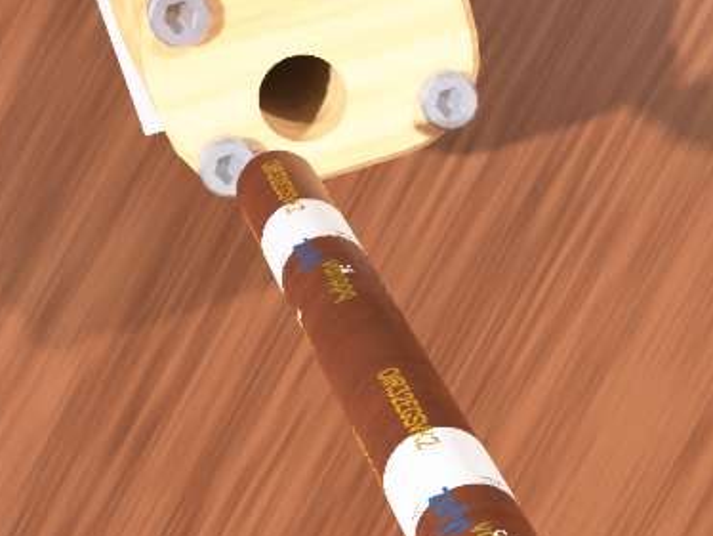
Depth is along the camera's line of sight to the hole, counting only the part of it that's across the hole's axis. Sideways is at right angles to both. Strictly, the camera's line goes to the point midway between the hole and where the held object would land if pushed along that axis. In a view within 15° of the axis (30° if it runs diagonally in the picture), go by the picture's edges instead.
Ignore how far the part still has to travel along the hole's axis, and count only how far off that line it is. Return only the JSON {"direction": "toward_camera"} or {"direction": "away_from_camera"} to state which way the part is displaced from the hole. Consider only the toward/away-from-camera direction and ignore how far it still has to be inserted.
{"direction": "toward_camera"}

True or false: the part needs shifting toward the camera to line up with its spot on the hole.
False

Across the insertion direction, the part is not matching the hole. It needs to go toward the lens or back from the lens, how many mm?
Back from the lens, 5 mm.

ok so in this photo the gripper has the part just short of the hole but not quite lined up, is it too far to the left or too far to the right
too far to the left
